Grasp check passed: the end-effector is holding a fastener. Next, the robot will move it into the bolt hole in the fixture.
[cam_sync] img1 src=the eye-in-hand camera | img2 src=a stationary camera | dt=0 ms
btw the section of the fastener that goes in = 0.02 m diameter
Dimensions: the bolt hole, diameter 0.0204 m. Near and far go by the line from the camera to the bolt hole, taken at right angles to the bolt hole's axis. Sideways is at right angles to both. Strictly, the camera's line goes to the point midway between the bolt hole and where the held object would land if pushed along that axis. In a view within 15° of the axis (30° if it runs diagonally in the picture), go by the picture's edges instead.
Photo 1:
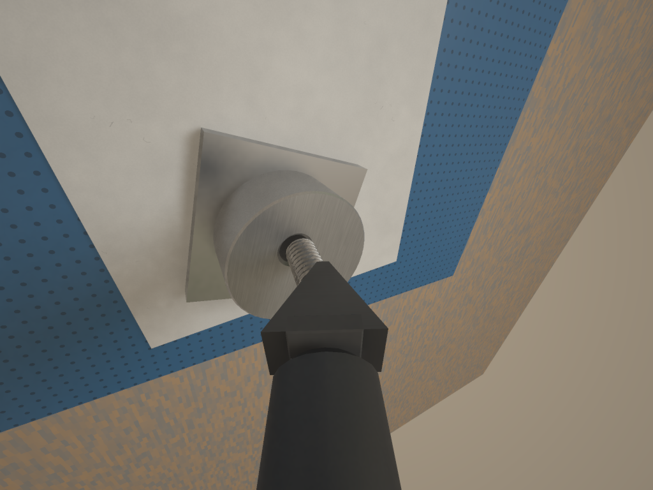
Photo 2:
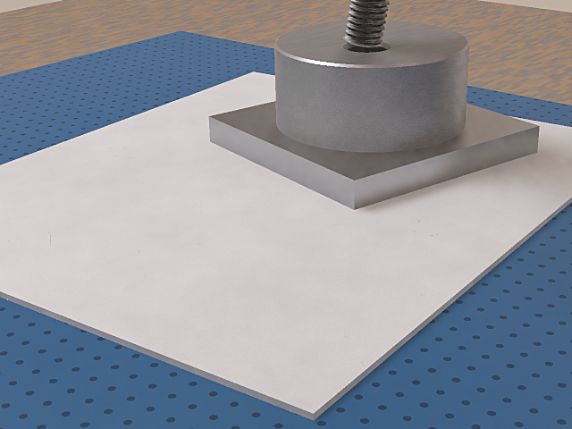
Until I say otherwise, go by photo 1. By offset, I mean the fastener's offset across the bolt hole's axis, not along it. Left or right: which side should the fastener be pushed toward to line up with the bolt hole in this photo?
left
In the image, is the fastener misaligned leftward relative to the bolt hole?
No
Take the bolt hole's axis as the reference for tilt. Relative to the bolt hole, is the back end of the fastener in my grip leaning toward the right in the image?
No
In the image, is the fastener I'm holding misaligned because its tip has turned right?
Yes
